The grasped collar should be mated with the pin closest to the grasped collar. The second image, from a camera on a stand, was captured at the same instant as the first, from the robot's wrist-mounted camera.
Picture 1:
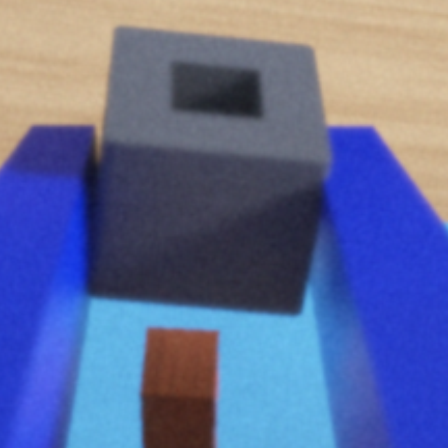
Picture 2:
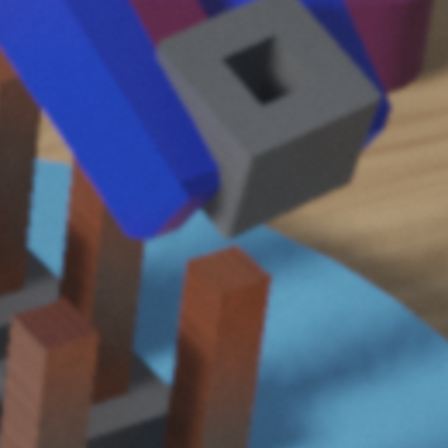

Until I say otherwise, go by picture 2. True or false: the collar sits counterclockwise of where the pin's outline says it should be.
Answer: True.

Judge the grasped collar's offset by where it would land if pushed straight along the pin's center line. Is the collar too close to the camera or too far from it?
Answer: Too close

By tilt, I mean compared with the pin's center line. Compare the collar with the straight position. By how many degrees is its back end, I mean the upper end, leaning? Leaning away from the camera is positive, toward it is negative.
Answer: -16°

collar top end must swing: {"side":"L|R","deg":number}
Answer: {"side":"L","deg":5}
